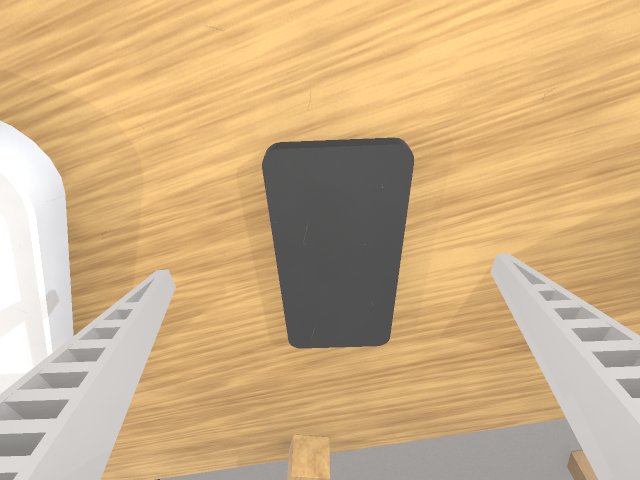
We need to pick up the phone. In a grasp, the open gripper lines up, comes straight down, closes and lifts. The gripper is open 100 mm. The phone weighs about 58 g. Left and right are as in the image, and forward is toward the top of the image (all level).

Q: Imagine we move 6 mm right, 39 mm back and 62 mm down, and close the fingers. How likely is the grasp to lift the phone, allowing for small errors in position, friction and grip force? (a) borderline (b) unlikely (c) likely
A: c

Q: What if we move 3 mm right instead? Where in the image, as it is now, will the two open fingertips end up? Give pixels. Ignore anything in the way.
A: (182, 278) and (503, 263)

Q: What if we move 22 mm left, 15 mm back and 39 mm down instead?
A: (162, 243) and (393, 231)
